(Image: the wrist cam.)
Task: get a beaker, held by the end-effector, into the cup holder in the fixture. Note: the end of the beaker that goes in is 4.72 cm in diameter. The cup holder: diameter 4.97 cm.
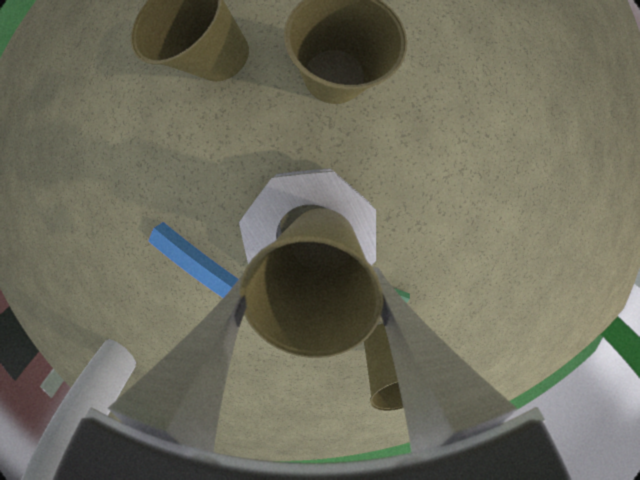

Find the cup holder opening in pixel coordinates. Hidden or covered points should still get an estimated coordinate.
[310, 237]
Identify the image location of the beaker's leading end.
[322, 241]
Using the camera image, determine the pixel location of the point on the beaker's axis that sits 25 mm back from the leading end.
[319, 254]
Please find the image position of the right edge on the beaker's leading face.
[355, 242]
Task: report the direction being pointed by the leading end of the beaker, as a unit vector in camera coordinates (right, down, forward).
[0.07, -0.31, 0.95]
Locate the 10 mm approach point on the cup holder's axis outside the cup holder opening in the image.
[310, 243]
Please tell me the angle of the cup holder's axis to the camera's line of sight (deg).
22
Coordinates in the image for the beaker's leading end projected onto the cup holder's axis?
[310, 240]
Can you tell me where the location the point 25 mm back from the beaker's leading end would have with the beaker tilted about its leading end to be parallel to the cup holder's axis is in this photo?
[323, 257]
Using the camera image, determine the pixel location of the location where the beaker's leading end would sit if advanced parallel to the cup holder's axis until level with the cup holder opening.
[321, 238]
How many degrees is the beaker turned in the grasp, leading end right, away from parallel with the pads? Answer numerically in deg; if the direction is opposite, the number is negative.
5
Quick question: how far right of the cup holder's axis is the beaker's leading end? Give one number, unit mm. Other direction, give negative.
8
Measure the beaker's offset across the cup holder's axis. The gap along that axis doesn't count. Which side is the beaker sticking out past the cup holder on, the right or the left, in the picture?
right
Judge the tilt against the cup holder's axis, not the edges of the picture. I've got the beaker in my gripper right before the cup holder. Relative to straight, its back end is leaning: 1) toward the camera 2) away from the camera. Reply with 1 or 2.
1
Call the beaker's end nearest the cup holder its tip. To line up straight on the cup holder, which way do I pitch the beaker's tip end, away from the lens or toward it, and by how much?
Toward the lens, 4°
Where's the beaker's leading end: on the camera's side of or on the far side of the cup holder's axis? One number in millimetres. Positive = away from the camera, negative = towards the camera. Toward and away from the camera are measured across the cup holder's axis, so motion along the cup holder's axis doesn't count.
1
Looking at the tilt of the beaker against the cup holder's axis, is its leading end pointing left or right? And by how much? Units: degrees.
5 degrees right
